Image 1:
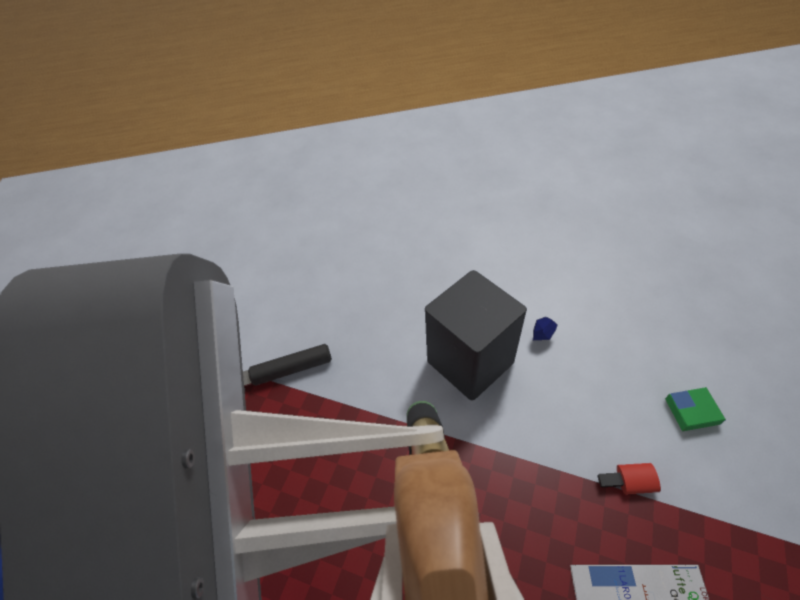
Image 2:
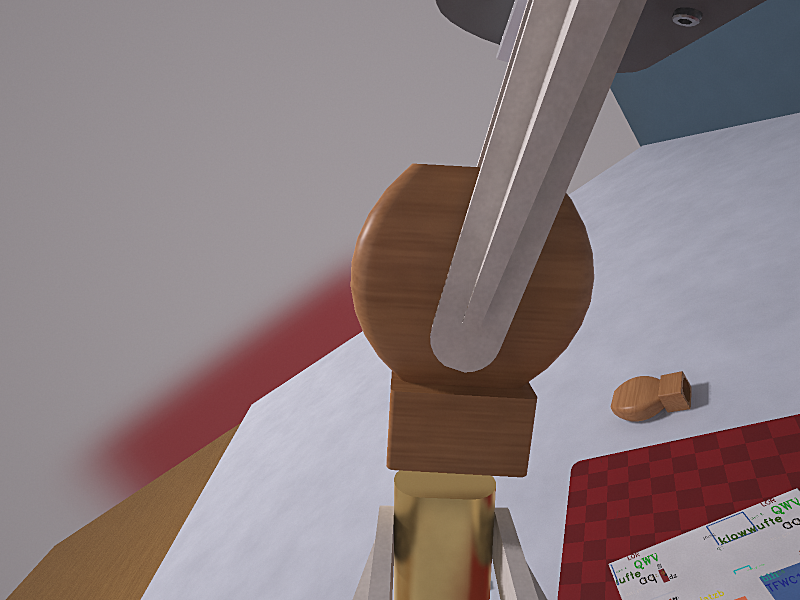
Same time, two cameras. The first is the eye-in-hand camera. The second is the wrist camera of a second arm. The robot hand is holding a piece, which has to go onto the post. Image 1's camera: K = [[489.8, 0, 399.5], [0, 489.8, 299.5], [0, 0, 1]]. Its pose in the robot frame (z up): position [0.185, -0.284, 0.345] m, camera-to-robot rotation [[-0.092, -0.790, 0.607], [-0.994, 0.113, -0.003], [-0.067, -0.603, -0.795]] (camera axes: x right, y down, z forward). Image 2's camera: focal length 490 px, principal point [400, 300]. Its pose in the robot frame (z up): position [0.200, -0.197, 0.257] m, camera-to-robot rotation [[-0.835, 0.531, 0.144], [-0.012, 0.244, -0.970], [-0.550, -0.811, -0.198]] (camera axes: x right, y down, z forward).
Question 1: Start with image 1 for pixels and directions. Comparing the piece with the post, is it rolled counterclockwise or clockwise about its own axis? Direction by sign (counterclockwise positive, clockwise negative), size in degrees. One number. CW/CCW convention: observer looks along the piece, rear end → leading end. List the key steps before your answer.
Across its leading end, its midline runs from [400, 506] to [463, 498]
Matched to the post, that would run from [400, 504] to [463, 500]
So it's rolled about 3° counterclockwise
So: 3

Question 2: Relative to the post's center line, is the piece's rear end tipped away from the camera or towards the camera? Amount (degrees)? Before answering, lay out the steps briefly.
If it were straight, the piece would be seen about 19° from end-on
It's seen about 22° from end-on
Its rear end leans 22 - 19 = 3° away from the camera, so its leading end points towards the camera
So: 3° away

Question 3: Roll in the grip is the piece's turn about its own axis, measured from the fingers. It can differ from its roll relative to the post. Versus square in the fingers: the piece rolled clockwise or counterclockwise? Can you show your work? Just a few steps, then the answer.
Across its leading end, its midline runs from [400, 506] to [463, 498]
Square in the fingers, that would run from [400, 503] to [463, 502]
So it's rolled about 5° counterclockwise
So: counterclockwise

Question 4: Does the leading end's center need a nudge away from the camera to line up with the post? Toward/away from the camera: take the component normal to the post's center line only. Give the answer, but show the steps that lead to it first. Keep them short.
Image 1: leading end at [431, 502], post at [435, 487]
Image 2: leading end at [452, 450], post at [444, 480]
Let g be the gap along the axis, d the offset away from image 1's camera, and s the offset to the right in image 1
s ≈ -1.8 mm
In image 1 it looks 3.6 mm out along the axis: 0.3 g + 0.95 d + 0.02 s = 3.6
In image 2 it looks 6.0 mm out along the axis: 0.83 g + 0.1 d + 0.55 s = 6.0
Solving: g = 8.3 mm, d = 1.2 mm
So: no

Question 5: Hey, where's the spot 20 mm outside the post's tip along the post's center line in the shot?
[441, 512]

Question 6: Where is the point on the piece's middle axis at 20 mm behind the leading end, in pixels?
[437, 537]

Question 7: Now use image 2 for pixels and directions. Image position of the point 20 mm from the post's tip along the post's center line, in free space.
[446, 393]

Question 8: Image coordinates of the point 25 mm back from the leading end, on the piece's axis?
[463, 333]

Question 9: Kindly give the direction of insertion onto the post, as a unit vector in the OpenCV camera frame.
[0.00, 0.97, 0.24]

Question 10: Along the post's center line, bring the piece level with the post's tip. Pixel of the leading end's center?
[451, 485]

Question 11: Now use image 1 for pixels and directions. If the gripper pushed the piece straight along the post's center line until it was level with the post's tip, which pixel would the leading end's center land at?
[430, 492]

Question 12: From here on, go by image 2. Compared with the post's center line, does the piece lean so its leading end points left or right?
left

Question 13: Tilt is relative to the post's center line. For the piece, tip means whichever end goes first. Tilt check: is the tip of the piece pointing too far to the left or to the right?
left
